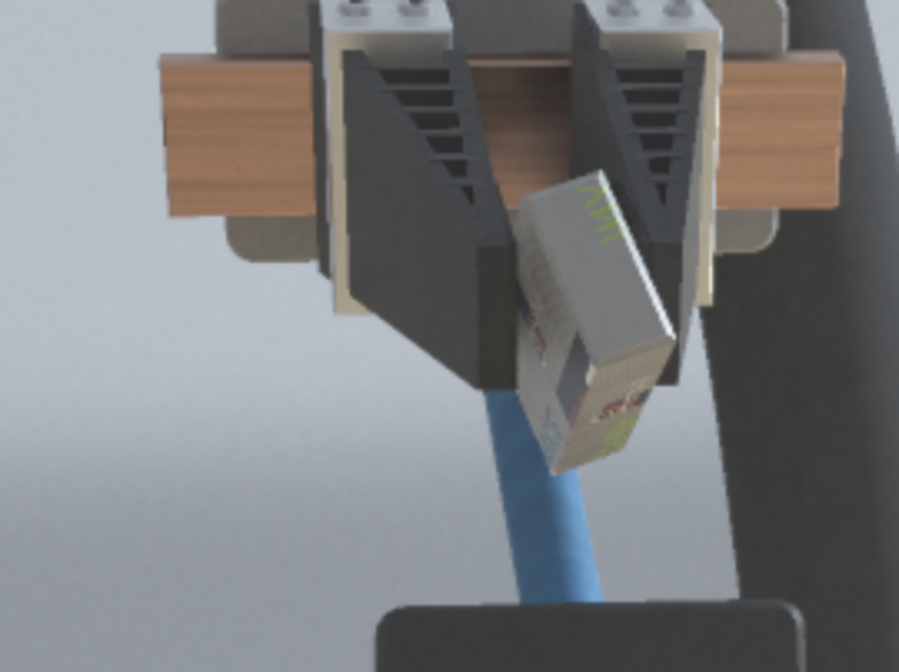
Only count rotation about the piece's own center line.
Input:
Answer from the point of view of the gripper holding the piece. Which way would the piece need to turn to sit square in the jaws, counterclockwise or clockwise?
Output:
Counterclockwise
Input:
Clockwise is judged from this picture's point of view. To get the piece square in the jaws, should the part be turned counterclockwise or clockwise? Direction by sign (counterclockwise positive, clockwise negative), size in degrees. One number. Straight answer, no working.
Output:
-19
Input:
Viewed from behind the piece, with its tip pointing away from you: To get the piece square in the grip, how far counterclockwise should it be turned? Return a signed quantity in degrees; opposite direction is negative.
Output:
19
